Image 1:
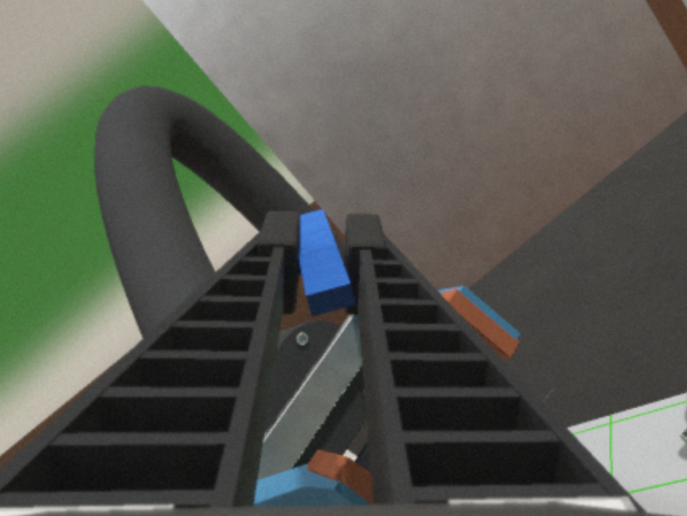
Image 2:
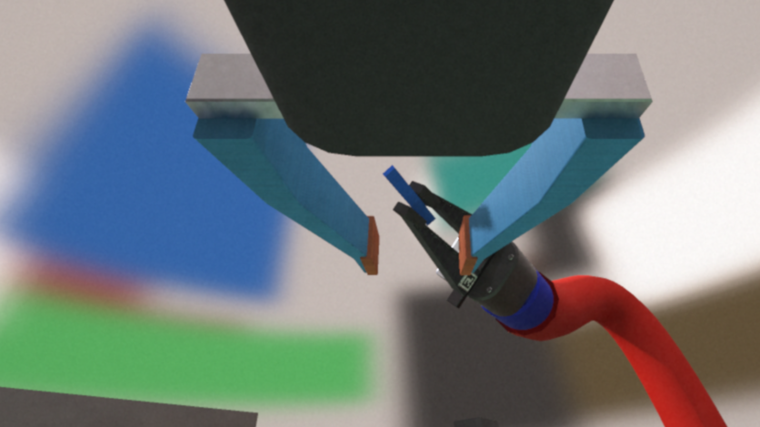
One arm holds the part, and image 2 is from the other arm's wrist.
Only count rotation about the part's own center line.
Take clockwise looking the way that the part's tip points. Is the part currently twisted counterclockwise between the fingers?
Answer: yes
